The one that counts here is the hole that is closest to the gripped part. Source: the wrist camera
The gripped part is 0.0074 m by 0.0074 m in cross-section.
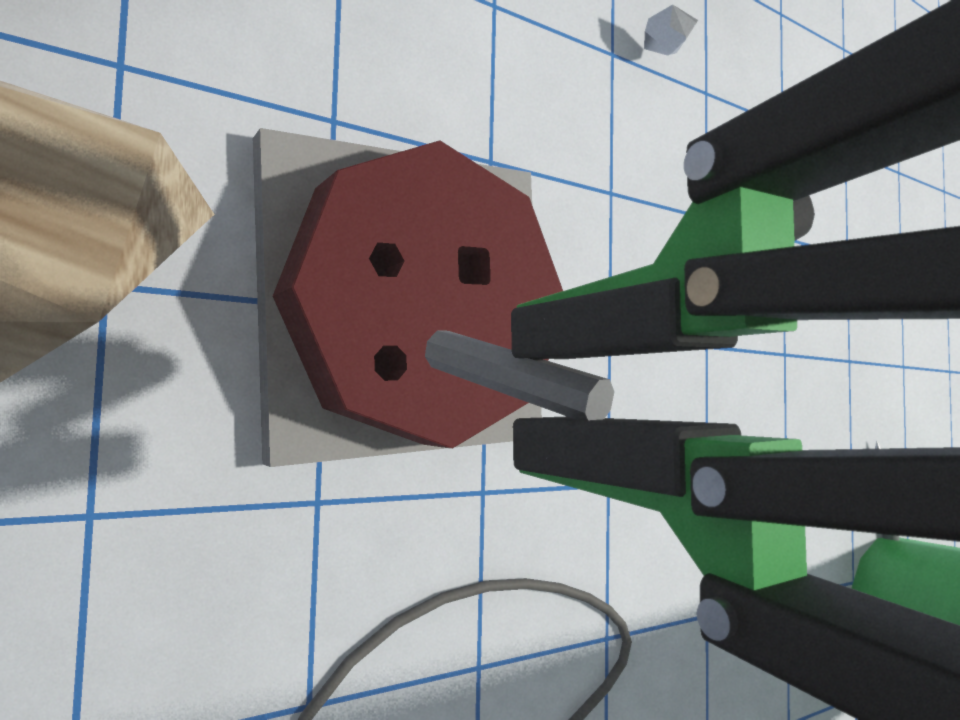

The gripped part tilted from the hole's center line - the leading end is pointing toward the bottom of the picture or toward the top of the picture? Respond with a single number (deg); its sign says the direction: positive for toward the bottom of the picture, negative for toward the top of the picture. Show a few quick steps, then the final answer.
Leading end at x=439, y=348
30 mm back along its center line: x=560, y=388
If it were straight, that would be at x=531, y=337
The difference has a component of 54.8 px toward the bottom of the picture
At about 6.15 px/mm, that's 54.8 / 6.15 = 8.9 mm
Its rear end leans asin(8.9 / 30) = 17° that way, so its leading end points toward the top of the picture
So: -17

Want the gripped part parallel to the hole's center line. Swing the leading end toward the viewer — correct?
No

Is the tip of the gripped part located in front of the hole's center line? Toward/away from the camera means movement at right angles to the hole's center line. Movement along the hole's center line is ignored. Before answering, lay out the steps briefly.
Leading end at x=439, y=348, hole at x=390, y=362
Gap along the axis ≈ 28.2 mm
Pushed straight in, it lands at x=381, y=355
Its miss has a component of 8.6 px toward the viewer
Scale that way ≈ 3.92 px/mm
Offset = 8.6 / 3.92 = 2.2 mm
So: Yes
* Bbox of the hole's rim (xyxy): [374, 345, 406, 380]
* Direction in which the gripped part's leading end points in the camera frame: [-0.71, -0.23, 0.67]
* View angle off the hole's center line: 25°
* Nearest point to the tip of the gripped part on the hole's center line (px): x=450, y=357
